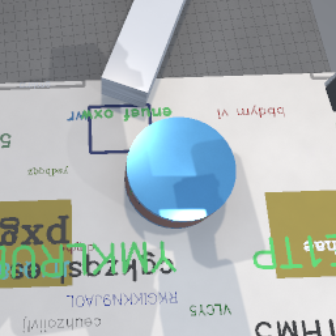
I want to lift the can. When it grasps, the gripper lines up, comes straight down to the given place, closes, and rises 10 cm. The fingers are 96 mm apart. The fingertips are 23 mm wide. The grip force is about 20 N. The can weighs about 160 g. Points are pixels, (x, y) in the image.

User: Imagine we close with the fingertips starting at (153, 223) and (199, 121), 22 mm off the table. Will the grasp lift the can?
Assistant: Yes.
